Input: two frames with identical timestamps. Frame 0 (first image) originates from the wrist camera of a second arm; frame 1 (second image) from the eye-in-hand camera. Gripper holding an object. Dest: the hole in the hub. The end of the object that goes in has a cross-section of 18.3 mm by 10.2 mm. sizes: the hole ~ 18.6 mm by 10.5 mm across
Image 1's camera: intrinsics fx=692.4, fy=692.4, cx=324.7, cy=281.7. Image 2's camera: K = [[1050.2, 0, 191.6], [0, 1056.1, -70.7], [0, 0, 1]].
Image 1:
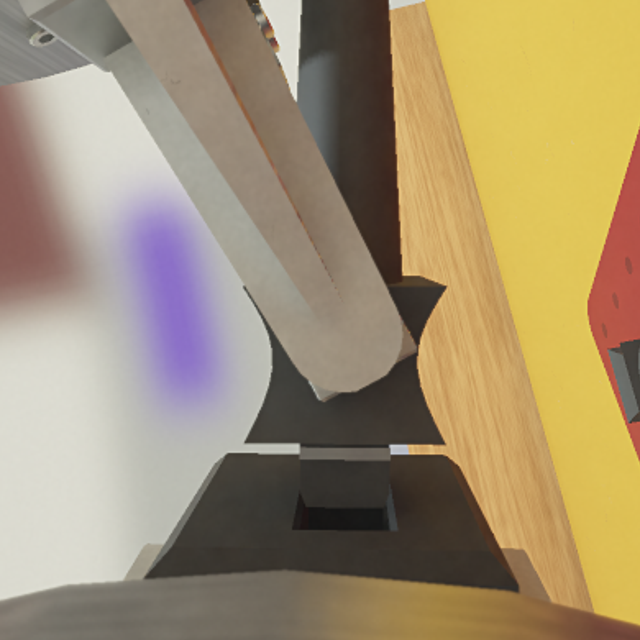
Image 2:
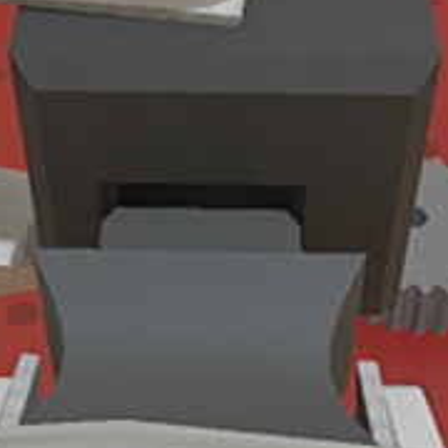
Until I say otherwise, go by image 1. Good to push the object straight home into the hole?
Yes. It's lined up and straight, so guide it straight in.

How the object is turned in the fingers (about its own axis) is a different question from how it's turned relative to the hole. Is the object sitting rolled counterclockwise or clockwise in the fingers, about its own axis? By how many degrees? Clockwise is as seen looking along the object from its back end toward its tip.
0°
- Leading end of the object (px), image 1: (345, 483)
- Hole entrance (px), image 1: (345, 498)
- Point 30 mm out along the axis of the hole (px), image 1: (345, 261)
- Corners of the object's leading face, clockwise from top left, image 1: (313, 463), (378, 464), (383, 508), (306, 507)
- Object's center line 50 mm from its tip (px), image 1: (345, 83)
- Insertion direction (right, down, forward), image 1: [0.00, 1.00, 0.05]
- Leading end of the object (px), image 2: (201, 238)
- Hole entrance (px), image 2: (202, 223)
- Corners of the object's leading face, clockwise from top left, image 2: (116, 208), (286, 211), (282, 267), (121, 264)
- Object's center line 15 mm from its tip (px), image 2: (197, 385)
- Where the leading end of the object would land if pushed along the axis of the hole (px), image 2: (202, 223)
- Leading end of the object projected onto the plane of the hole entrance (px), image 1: (345, 498)
